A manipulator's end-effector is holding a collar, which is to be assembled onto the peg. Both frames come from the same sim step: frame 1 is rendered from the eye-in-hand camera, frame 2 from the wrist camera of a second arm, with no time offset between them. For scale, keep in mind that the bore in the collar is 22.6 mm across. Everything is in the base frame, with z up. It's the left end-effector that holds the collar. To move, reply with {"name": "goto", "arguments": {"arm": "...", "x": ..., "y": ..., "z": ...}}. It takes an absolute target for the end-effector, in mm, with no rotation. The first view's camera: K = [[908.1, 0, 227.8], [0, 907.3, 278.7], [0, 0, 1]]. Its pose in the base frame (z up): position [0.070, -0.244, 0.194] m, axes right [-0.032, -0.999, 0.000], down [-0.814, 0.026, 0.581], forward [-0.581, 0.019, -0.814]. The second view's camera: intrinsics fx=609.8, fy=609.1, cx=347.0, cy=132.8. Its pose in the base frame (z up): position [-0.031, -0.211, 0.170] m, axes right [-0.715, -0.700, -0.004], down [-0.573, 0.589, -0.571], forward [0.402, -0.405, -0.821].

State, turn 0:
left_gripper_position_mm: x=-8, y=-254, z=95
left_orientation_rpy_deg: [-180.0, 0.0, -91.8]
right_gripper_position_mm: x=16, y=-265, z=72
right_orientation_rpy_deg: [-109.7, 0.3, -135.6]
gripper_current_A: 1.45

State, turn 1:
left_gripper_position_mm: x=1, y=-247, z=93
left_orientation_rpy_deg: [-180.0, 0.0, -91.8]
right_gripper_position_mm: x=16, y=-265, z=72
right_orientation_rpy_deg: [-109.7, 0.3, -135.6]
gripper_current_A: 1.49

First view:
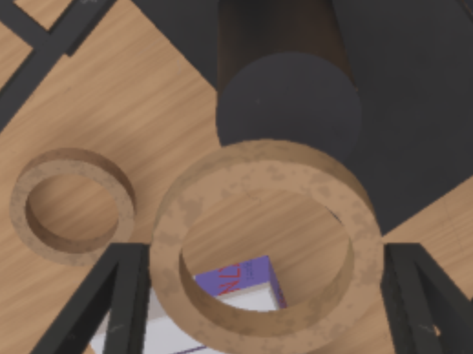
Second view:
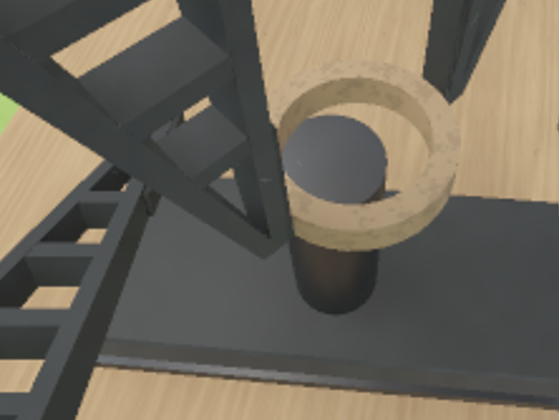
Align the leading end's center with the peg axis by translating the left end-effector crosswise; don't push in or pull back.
{"name": "goto", "arguments": {"arm": "left", "x": 11, "y": -251, "z": 93}}
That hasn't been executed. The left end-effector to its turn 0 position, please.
{"name": "goto", "arguments": {"arm": "left", "x": -8, "y": -254, "z": 95}}
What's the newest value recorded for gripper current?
1.49 A
